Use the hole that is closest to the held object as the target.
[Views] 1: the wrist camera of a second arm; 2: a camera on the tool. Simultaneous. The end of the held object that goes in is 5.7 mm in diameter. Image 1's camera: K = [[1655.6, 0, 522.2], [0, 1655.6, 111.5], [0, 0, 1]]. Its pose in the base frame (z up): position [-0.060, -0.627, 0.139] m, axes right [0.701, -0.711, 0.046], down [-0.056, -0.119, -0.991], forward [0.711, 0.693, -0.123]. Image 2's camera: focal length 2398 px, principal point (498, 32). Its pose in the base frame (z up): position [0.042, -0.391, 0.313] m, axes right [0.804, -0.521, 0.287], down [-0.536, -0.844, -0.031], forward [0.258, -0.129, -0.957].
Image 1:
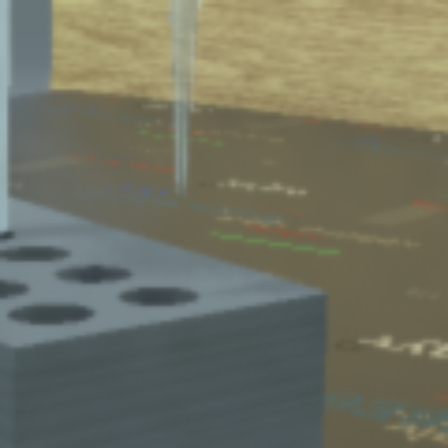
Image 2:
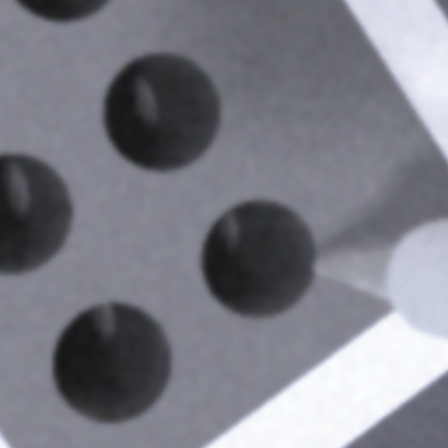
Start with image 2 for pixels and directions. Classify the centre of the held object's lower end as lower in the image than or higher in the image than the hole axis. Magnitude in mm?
Higher, 0.2 mm

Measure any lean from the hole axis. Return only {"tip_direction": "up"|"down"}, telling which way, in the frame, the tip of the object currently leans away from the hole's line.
{"tip_direction": "down"}

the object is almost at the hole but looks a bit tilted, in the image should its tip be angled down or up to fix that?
its tip should be angled up.
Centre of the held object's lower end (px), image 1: (180, 196)
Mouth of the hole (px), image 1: (158, 296)
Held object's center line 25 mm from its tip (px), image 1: (184, 22)
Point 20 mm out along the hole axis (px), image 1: (161, 159)
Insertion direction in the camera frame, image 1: [-0.05, 0.99, 0.12]
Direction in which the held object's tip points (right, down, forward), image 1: [-0.04, 1.00, 0.09]
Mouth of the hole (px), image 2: (259, 259)
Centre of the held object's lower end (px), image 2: (319, 266)
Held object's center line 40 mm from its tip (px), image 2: (431, 278)
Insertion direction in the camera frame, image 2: [-0.29, 0.03, 0.96]
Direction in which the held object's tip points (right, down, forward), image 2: [-0.29, 0.07, 0.96]
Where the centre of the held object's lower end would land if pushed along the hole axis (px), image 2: (287, 257)
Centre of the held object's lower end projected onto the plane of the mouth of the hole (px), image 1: (178, 296)

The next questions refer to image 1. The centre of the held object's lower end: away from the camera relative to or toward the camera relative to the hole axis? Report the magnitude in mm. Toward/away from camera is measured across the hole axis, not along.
Away, 0.2 mm
